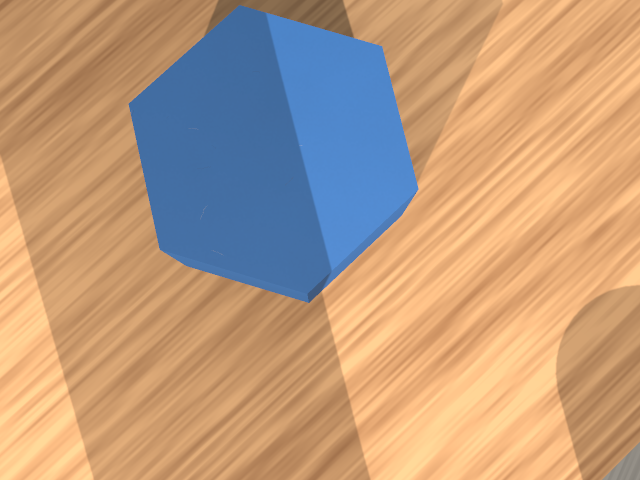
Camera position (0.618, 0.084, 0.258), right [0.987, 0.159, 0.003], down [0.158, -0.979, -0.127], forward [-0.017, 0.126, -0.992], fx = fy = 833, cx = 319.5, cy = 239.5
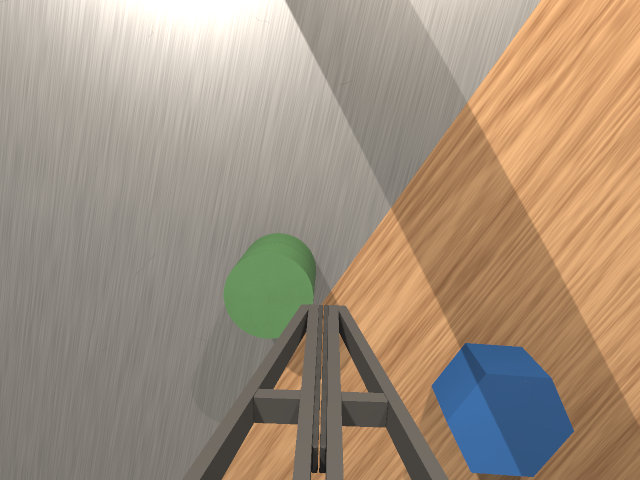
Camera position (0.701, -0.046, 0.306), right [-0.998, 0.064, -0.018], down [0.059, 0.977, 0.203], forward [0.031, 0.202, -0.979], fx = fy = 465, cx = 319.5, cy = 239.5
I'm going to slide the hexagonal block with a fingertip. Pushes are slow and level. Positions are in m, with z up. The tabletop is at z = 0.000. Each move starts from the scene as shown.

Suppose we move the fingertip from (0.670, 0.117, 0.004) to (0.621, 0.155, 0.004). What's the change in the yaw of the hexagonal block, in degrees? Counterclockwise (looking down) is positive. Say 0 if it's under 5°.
21

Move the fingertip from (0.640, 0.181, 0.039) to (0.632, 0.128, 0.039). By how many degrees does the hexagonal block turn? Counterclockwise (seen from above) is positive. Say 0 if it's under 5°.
-17

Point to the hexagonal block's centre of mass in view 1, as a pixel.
(276, 164)

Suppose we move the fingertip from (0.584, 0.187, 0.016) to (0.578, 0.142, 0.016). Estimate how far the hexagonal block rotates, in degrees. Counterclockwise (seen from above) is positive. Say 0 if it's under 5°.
22

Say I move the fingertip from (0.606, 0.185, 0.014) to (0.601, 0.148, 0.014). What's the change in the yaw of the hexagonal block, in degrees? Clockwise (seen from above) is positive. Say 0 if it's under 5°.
0

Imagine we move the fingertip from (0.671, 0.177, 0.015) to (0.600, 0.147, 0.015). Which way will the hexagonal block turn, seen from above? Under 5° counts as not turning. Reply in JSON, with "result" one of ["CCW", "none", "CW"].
{"result": "CCW"}

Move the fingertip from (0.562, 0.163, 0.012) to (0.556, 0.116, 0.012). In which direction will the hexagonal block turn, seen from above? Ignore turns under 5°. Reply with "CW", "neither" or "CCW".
CCW

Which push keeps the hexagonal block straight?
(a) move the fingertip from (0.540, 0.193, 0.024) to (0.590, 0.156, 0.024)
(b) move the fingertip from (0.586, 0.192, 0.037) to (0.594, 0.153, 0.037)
(b)
